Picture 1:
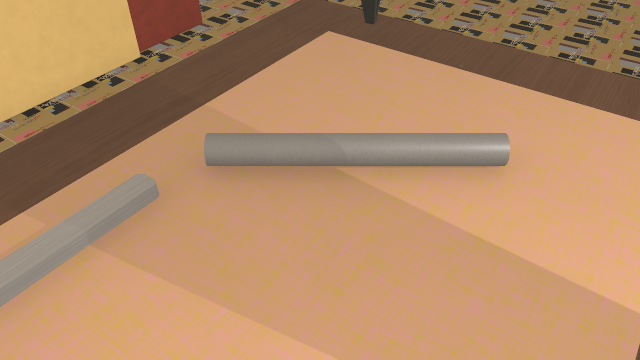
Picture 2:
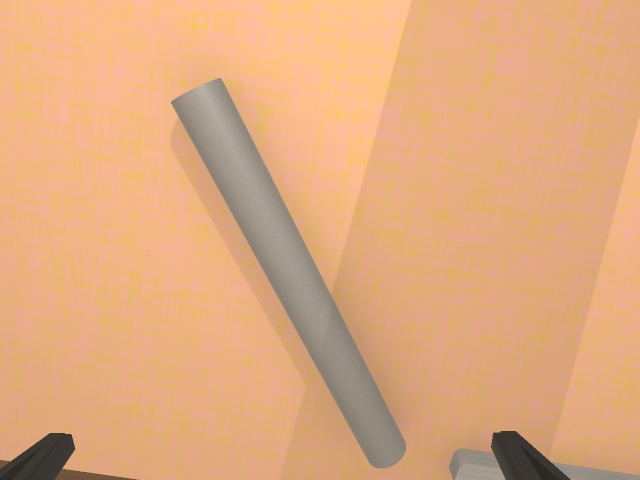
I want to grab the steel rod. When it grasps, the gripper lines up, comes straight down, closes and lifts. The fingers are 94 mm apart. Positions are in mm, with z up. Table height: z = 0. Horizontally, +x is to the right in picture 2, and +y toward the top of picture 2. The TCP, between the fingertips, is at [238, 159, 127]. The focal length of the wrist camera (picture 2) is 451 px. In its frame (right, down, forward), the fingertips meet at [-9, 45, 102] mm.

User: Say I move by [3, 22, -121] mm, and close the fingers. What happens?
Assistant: It swings in the fingers, since they grip too far from its center of mass.

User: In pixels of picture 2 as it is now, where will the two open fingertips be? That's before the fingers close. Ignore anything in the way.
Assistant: [207, 204] and [411, 202]

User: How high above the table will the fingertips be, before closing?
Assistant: 6 mm

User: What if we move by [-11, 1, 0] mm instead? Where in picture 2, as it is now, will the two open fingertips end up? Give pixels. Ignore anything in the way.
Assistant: [23, 436] and [441, 434]

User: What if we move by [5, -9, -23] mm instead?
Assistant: [141, 404] and [475, 403]

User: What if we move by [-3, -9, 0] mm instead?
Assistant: [70, 471] and [474, 470]
